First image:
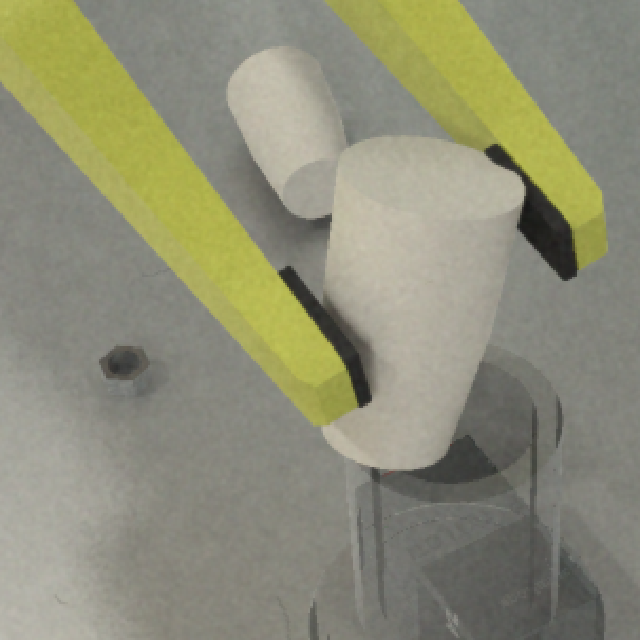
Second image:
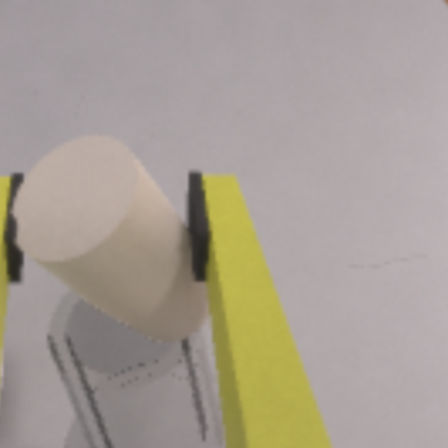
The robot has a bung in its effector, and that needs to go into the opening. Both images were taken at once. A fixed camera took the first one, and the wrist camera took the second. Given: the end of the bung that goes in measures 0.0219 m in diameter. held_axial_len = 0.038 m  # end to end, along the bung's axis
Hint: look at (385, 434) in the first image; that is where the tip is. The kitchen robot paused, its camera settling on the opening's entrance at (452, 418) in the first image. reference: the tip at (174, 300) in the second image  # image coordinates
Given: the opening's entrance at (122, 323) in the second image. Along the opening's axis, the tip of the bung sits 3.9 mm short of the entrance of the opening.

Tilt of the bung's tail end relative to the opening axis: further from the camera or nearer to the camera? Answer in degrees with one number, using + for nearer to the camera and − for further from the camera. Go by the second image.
5.8

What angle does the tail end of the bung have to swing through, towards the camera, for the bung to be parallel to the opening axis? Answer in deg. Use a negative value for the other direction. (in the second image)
-5.8

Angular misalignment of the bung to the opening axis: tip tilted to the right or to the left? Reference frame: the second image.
right

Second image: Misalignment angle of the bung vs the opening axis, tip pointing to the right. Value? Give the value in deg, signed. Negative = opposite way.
18.9

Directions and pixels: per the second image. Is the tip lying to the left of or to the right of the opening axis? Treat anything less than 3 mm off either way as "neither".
right

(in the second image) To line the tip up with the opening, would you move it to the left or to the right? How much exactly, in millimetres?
left, 10.6 mm
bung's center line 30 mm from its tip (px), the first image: (422, 231)
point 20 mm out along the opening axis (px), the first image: (449, 313)
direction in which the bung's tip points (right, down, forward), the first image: [-0.16, 0.86, 0.48]
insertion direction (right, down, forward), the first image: [0.03, 0.69, 0.72]
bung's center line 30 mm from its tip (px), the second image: (95, 220)
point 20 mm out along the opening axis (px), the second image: (101, 254)
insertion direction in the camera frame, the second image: [0.21, 0.72, 0.67]
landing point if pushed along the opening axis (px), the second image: (177, 313)
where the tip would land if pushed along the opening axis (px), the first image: (386, 454)

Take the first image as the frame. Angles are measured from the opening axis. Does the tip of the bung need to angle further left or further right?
Further right
